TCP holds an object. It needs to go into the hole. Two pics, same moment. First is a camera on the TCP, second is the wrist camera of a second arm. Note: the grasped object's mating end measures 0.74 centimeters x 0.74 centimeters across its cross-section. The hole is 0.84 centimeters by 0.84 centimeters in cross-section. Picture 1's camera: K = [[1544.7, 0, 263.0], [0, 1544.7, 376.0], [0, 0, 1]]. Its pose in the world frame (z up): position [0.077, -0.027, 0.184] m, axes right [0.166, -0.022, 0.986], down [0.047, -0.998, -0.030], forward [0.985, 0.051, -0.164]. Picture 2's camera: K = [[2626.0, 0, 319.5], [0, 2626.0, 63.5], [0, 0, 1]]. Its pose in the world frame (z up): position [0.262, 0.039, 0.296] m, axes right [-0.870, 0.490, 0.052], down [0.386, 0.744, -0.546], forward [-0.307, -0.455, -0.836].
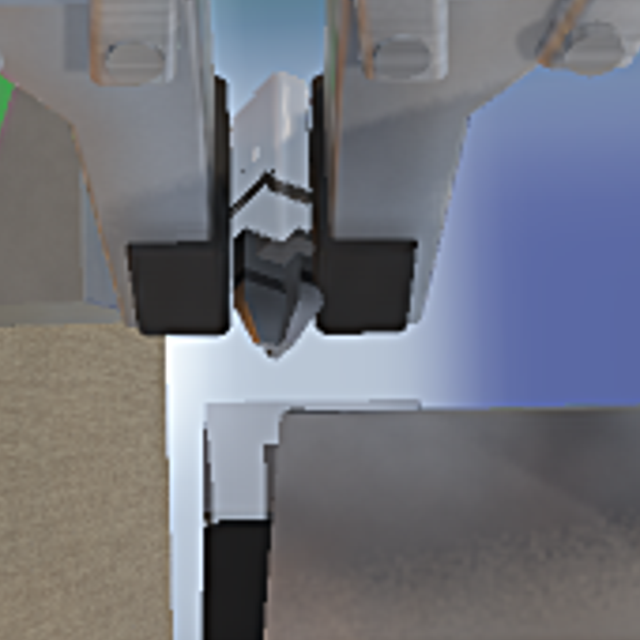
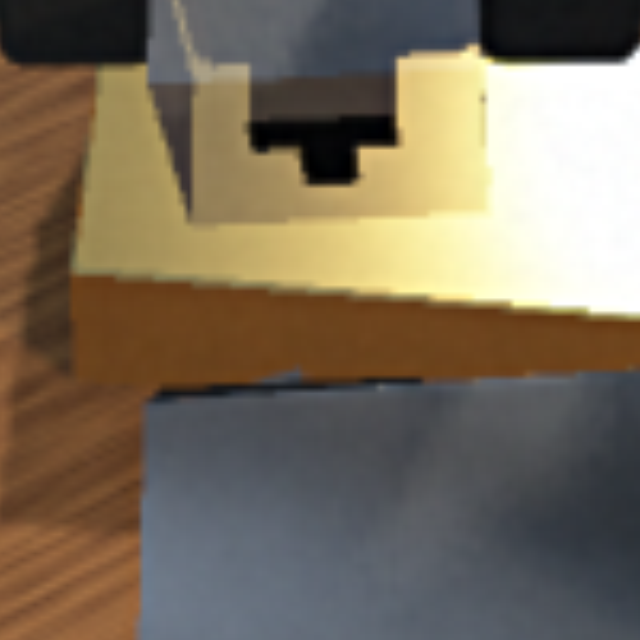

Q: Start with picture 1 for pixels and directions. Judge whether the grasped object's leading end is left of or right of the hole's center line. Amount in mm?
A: 3.4 mm left

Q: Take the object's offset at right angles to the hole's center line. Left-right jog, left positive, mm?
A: -3.4 mm

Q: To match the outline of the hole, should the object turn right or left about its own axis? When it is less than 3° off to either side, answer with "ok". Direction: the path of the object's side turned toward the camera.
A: left

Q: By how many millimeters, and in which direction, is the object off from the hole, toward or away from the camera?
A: 2.3 mm away from the camera

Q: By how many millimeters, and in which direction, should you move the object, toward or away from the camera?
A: 2.3 mm toward the camera
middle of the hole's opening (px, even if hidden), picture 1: [310, 453]
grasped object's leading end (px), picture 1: [271, 347]
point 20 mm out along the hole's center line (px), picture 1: [305, 274]
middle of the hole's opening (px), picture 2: [326, 152]
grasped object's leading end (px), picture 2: [293, 383]
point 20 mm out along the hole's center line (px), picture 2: [329, 476]
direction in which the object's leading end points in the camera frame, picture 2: [-0.01, -0.87, 0.49]
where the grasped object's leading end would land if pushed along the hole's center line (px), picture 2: [293, 179]
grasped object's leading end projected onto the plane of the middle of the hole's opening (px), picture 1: [273, 465]
